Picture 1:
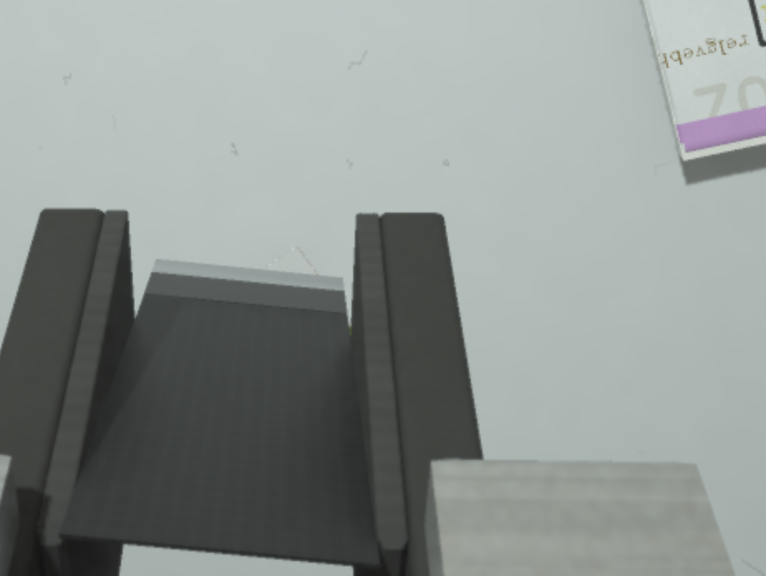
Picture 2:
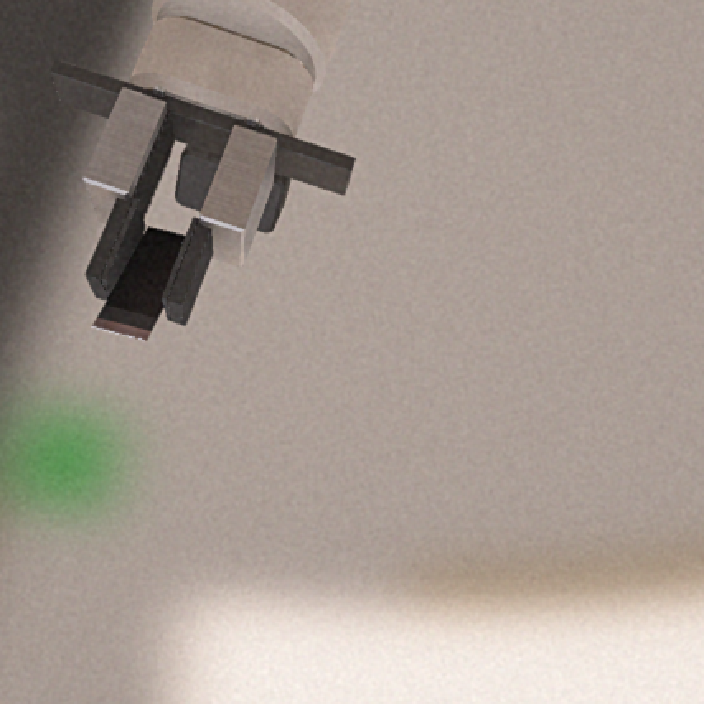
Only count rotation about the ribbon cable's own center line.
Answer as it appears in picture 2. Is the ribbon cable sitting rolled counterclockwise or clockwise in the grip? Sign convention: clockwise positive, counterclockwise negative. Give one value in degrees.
-5.1
